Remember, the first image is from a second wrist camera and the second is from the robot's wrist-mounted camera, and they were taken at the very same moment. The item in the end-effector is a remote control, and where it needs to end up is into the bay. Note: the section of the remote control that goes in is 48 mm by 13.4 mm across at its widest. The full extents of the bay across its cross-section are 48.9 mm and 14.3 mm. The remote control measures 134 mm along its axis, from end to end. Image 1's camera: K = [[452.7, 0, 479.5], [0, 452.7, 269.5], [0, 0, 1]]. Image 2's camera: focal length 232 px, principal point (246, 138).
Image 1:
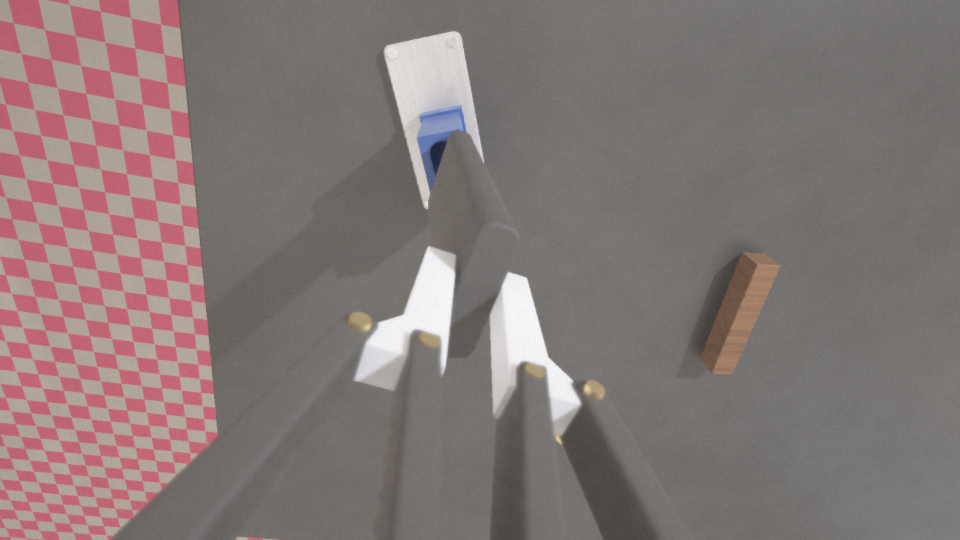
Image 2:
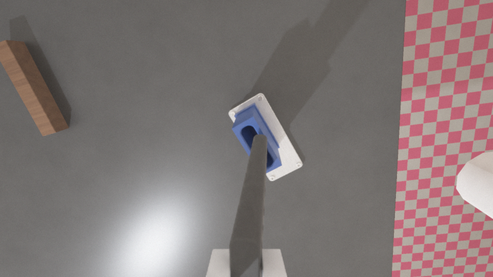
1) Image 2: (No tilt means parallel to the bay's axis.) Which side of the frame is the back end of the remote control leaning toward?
Left
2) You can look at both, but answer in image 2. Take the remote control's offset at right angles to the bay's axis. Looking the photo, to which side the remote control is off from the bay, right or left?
Right
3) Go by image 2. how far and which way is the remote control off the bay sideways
2 mm right
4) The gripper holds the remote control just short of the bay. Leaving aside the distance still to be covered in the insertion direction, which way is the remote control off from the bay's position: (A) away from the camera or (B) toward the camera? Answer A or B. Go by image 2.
A
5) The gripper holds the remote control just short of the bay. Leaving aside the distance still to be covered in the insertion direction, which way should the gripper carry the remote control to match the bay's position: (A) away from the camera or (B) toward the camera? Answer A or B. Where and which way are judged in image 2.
B
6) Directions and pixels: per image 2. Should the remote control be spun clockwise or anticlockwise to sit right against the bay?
anticlockwise
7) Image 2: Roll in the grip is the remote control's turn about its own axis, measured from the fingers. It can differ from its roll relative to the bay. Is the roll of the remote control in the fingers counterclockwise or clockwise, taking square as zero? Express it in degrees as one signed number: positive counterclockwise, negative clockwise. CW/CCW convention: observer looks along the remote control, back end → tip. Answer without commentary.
0
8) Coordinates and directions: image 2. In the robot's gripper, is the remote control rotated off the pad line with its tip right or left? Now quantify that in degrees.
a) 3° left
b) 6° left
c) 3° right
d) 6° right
d
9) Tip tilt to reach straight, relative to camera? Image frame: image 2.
2° away from the camera.
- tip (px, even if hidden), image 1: (449, 172)
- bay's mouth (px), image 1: (449, 184)
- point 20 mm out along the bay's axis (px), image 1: (449, 196)
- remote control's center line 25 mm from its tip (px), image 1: (452, 186)
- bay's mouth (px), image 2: (257, 147)
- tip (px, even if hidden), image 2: (260, 156)
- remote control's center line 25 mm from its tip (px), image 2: (258, 168)
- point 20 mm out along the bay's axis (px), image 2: (257, 155)
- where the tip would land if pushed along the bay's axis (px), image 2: (259, 154)
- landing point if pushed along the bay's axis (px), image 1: (449, 170)
